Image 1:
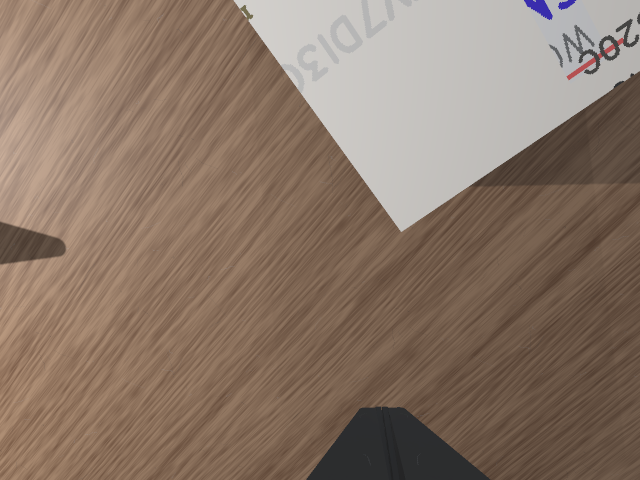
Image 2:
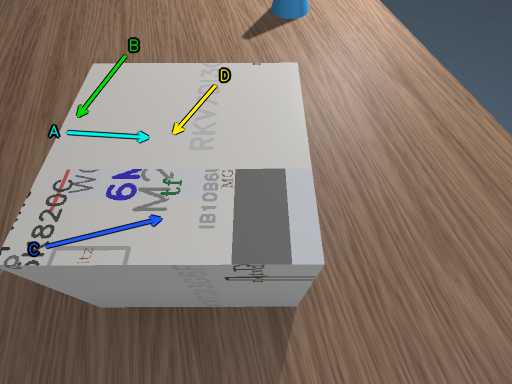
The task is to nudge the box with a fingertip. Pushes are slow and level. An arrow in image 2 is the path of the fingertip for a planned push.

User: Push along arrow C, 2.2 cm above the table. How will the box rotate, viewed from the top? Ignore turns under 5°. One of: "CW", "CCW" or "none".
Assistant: none
